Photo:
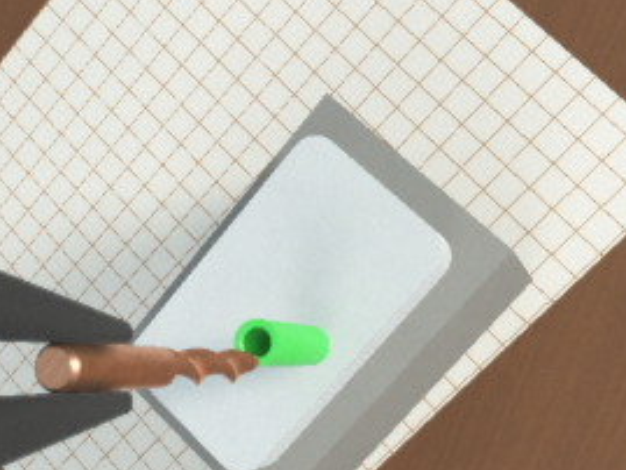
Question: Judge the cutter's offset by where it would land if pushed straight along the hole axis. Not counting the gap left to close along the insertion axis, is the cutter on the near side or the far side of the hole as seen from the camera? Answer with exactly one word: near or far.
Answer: near

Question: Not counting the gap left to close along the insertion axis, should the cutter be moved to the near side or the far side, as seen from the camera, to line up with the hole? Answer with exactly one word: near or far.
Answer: far

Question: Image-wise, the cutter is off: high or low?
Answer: Low
